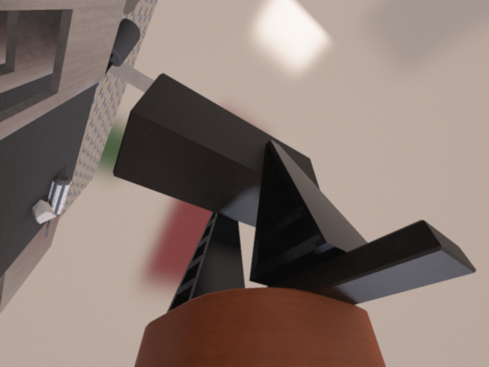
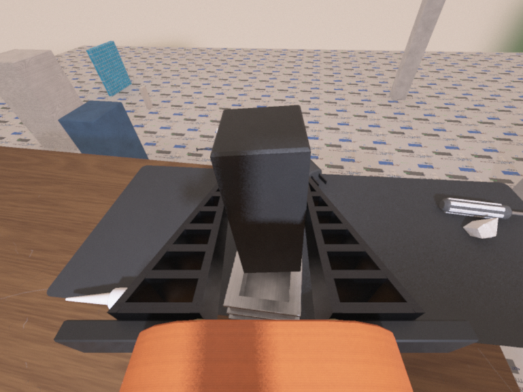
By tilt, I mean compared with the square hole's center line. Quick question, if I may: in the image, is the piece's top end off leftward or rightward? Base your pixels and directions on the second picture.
It is off 2° leftward.
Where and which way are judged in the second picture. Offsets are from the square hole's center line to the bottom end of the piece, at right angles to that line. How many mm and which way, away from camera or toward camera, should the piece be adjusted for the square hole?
2.3 mm toward the camera.
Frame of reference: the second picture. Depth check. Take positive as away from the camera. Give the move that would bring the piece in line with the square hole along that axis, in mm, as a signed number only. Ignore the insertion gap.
-2.3
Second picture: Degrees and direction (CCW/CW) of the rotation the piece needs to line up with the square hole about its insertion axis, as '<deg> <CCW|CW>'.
8 CW
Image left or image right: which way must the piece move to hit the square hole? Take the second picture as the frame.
Image left
